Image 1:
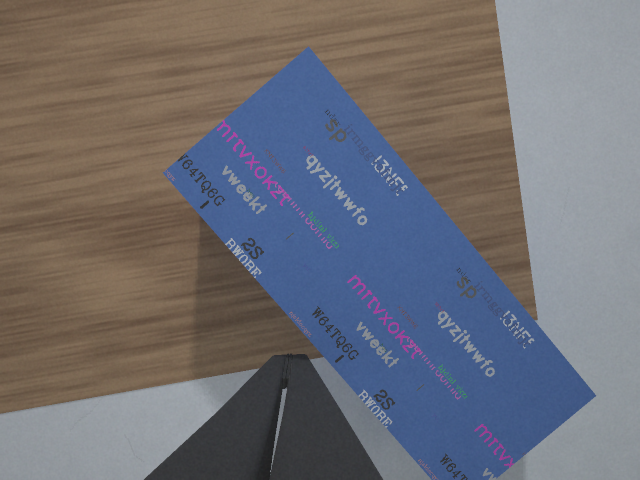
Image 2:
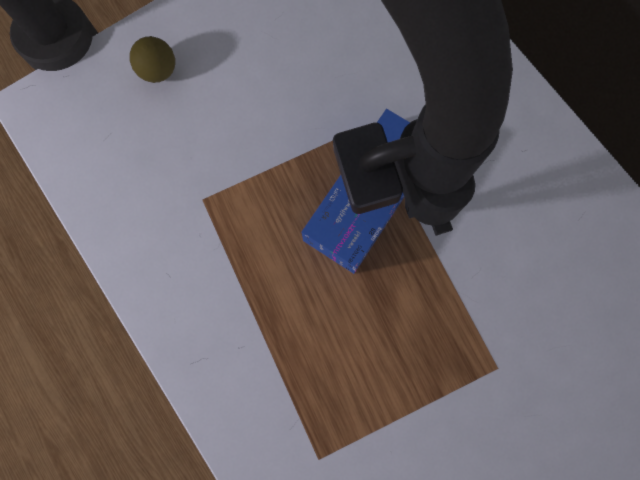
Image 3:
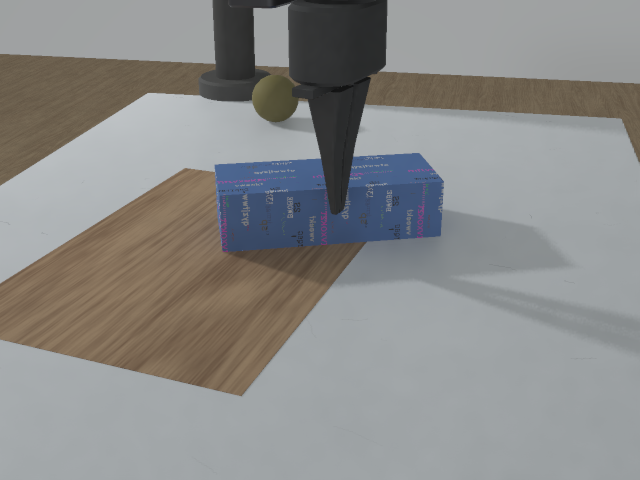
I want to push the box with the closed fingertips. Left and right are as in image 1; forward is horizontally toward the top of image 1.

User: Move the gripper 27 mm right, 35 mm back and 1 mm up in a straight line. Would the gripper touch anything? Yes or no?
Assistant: No
